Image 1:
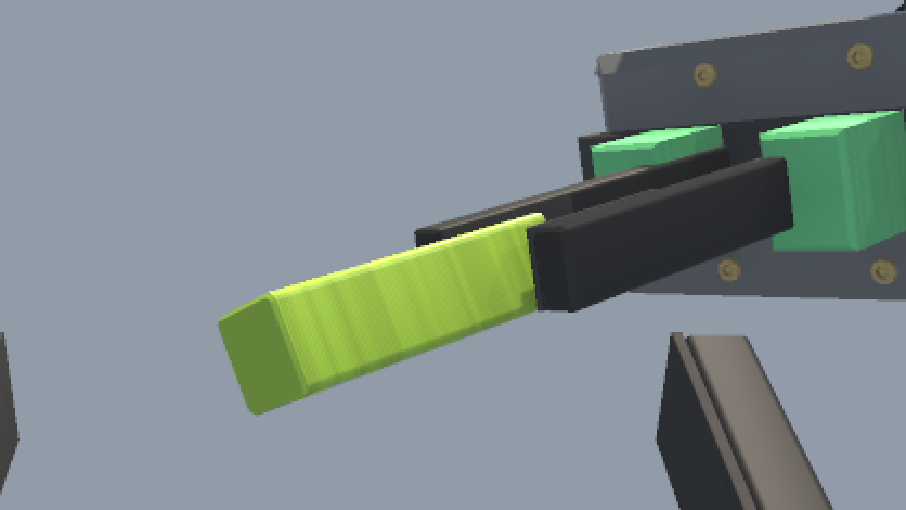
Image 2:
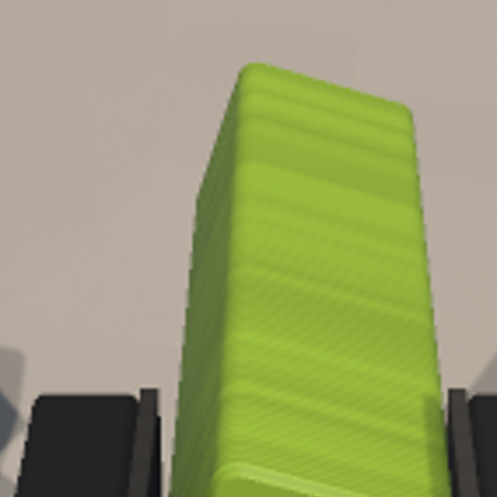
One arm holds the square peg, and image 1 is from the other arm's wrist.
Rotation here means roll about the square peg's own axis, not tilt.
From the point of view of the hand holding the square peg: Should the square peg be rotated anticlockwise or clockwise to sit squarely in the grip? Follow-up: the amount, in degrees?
anticlockwise, 17.9 degrees
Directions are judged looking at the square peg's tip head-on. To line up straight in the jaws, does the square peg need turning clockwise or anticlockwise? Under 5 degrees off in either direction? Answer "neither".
clockwise
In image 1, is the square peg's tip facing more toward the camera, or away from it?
toward
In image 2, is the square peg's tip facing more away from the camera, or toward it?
away
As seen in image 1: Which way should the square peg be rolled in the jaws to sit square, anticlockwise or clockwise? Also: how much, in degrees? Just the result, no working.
clockwise, 17.9 degrees
